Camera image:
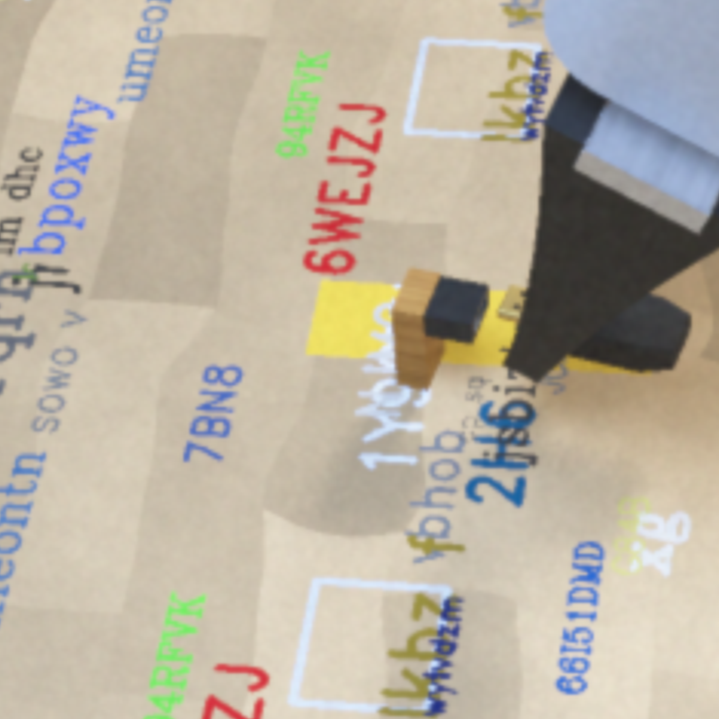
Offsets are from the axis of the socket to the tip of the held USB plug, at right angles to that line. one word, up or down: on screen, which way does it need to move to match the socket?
down
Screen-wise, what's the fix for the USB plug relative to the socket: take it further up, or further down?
Take it further down on the screen.
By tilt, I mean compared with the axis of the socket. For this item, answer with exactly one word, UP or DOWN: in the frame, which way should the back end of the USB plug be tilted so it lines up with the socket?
UP
